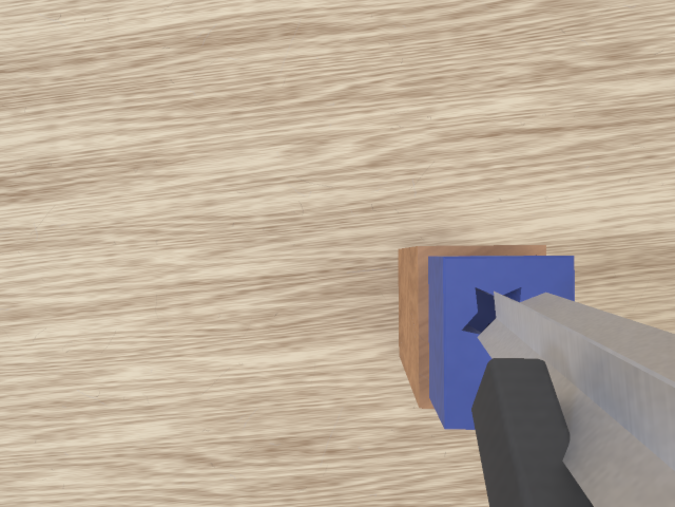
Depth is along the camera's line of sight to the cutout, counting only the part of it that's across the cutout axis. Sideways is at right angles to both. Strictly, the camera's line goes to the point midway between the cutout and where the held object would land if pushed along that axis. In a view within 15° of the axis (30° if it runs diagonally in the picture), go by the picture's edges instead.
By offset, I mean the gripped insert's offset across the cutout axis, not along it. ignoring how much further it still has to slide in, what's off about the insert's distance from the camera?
it's too close

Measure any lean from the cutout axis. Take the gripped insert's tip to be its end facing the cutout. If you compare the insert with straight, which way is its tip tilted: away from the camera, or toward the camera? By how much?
Away from the camera, 6 degrees

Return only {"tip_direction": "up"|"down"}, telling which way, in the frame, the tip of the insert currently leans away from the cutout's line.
{"tip_direction": "up"}

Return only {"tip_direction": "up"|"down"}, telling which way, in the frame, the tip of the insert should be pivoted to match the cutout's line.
{"tip_direction": "down"}

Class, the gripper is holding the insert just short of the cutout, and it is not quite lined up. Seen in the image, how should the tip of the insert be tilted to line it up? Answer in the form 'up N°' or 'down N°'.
down 3°
